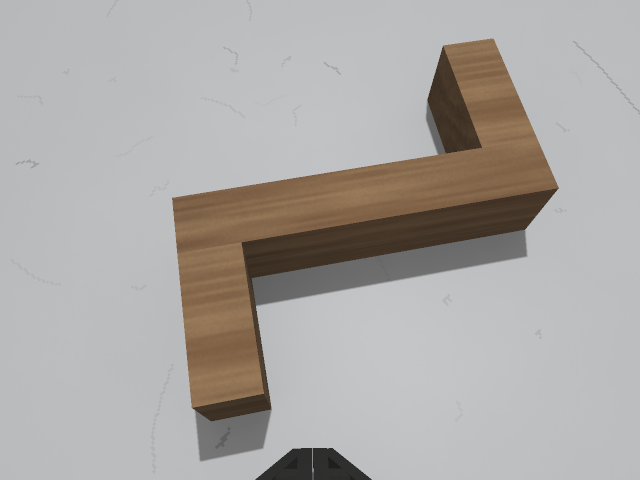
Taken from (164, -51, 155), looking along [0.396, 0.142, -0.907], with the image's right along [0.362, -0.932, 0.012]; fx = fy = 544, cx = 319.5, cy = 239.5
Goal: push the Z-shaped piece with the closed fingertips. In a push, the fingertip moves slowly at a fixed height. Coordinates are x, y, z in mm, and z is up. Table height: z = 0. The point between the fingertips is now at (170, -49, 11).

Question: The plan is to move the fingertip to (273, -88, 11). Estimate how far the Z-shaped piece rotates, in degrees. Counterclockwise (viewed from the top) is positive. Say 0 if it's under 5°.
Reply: 8
